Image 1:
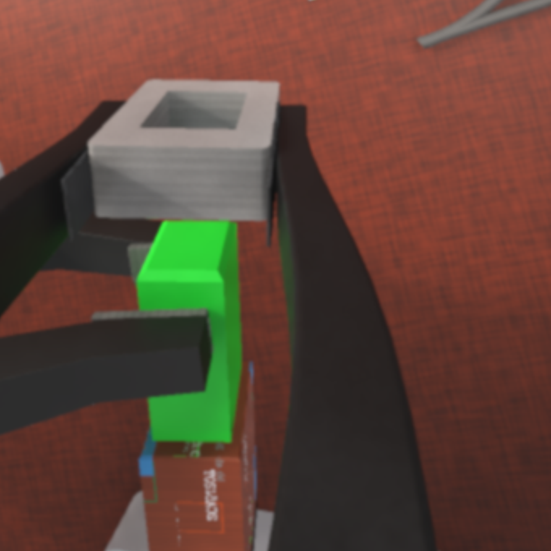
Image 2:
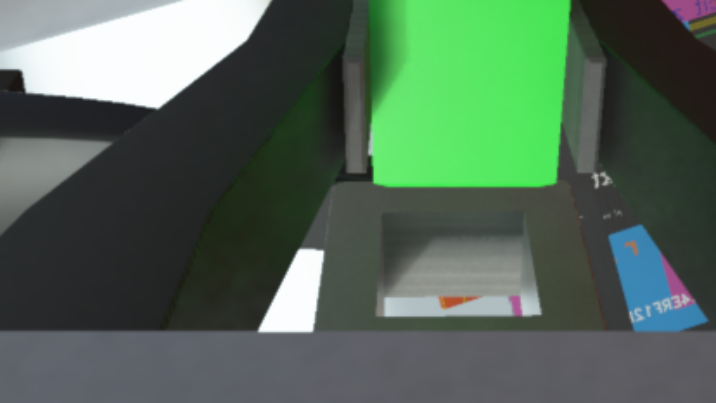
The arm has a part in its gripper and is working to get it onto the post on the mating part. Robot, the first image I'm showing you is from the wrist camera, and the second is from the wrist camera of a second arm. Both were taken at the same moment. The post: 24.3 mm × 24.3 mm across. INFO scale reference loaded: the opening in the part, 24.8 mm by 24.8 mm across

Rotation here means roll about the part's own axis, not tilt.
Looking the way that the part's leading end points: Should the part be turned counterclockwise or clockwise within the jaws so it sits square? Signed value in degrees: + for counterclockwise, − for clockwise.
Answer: 0
